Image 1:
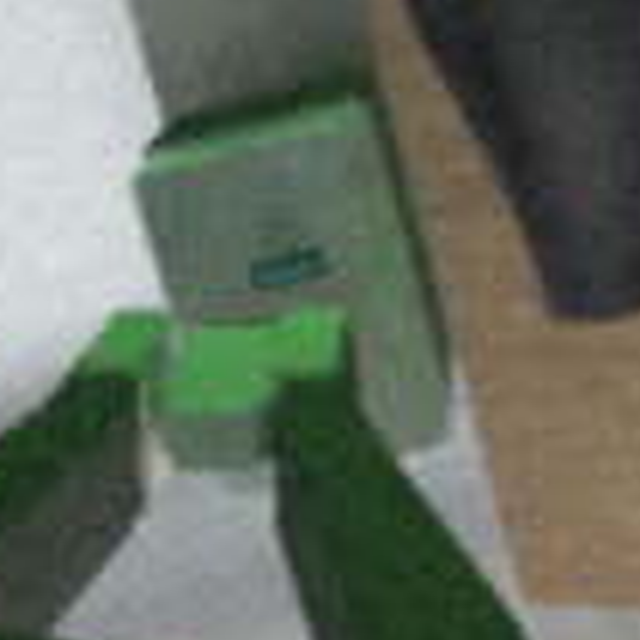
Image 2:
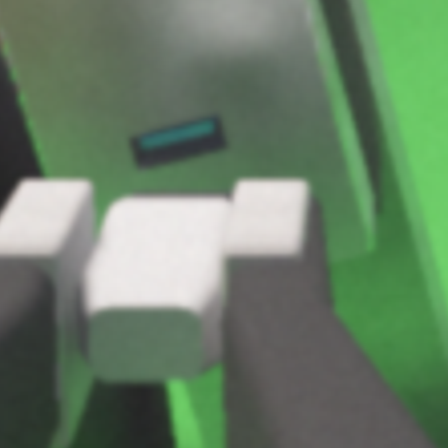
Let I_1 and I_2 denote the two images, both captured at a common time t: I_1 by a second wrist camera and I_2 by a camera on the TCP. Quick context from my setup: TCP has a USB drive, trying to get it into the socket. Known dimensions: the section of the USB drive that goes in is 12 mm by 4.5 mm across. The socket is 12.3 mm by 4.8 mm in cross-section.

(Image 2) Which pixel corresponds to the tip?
[187, 209]

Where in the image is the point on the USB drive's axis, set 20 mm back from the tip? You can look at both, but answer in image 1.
[229, 382]

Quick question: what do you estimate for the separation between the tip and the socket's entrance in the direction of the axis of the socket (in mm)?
31

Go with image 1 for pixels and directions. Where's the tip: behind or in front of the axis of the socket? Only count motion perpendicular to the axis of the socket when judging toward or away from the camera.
Behind

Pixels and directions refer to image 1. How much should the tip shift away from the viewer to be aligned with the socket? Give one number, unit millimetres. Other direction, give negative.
-2

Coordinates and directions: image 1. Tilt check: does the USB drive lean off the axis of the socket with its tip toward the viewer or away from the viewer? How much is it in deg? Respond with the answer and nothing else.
0°

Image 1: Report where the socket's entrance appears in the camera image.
[288, 268]

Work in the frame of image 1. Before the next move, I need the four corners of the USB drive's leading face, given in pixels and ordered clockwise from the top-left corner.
[201, 318], [287, 318], [287, 349], [203, 348]

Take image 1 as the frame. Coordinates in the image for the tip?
[244, 334]

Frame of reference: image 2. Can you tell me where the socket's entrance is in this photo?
[178, 143]

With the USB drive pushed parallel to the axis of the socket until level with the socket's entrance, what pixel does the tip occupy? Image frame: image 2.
[209, 135]

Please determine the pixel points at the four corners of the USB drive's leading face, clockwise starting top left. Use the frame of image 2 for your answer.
[133, 190], [239, 190], [240, 228], [134, 228]

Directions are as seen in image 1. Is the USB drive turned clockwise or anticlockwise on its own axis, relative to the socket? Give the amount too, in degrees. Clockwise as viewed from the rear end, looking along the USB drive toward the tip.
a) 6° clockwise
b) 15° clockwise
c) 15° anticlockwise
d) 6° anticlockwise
b

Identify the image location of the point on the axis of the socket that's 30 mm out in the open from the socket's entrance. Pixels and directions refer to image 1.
[274, 325]

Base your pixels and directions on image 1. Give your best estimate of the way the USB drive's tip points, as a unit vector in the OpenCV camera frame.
[0.00, -0.28, 0.96]

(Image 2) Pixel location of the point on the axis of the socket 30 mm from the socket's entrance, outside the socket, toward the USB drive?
[151, 216]

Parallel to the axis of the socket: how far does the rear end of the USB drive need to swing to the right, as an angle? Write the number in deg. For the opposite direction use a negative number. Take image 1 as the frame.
0

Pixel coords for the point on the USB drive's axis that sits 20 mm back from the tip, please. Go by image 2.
[168, 269]

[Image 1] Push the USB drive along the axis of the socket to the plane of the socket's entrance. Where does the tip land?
[263, 274]
